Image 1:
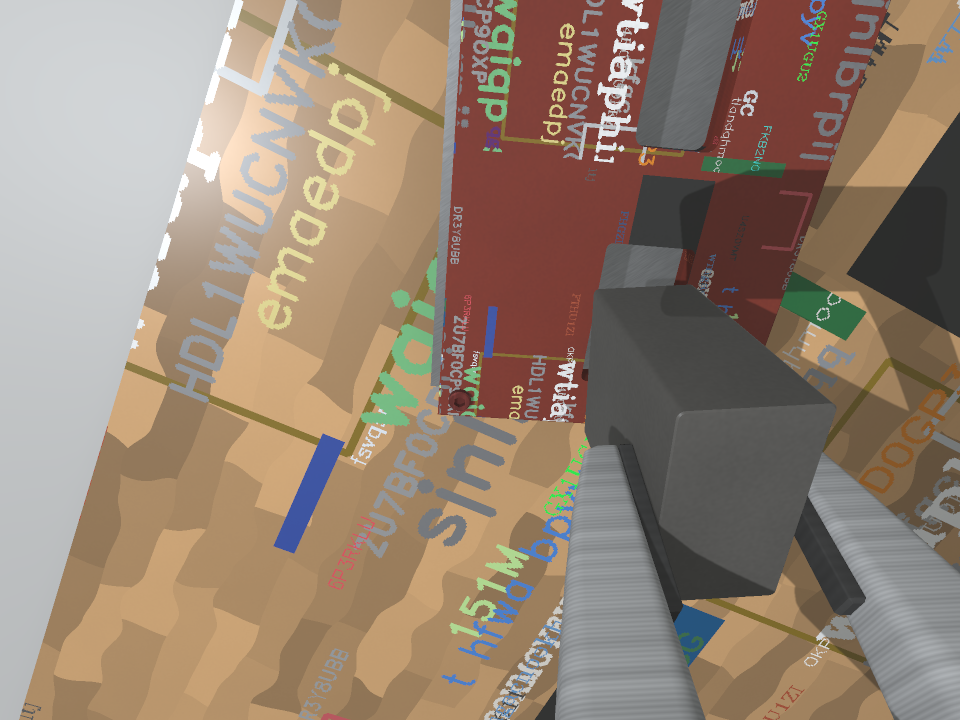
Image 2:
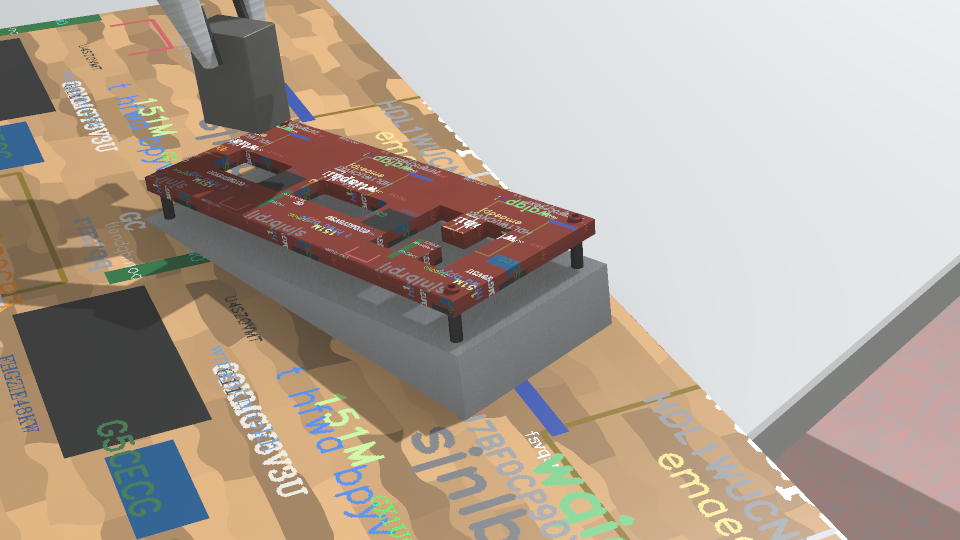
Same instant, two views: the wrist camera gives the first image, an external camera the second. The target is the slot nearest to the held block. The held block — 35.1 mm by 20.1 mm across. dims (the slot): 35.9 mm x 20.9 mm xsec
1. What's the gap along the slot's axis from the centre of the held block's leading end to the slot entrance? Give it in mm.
19.1 mm
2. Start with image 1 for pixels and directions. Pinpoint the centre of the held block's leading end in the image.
(635, 364)
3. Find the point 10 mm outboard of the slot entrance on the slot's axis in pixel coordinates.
(648, 335)
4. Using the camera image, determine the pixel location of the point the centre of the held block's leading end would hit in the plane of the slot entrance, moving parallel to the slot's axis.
(612, 329)
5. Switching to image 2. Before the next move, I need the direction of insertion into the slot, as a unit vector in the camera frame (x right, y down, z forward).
[0.07, 0.88, 0.47]
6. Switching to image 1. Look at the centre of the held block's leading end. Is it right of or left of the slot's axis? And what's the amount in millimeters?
Left, 5.3 mm
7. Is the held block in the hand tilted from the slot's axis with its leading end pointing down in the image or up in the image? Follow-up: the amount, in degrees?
Up, 1°
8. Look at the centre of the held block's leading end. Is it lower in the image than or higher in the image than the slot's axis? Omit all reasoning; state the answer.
Lower
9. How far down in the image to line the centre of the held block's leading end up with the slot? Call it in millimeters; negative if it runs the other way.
-2.7
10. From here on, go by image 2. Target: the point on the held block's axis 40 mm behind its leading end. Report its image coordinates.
(231, 34)
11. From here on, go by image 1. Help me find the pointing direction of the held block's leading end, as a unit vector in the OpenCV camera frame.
[-0.04, -0.46, 0.88]
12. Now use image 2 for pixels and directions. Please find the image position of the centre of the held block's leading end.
(247, 120)
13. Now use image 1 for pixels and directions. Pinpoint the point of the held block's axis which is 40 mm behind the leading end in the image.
(718, 494)
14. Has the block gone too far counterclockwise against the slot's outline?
Yes
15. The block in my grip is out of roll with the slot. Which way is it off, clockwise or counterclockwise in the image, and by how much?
Counterclockwise, by 7°.
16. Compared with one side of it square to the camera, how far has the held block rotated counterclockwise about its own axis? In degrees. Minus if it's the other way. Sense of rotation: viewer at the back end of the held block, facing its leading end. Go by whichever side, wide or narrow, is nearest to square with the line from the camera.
-33
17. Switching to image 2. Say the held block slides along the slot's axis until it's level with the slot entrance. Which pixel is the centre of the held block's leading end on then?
(254, 160)
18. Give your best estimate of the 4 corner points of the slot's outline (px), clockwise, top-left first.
(206, 164), (242, 148), (293, 166), (257, 183)
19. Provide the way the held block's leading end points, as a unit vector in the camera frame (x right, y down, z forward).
[0.10, 0.88, 0.47]
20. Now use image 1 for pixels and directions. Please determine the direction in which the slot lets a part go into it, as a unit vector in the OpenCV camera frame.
[-0.03, -0.44, 0.90]
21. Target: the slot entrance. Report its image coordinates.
(635, 319)
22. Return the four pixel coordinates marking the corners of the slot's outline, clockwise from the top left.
(607, 242), (696, 250), (659, 385), (580, 380)
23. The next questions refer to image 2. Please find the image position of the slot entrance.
(249, 165)
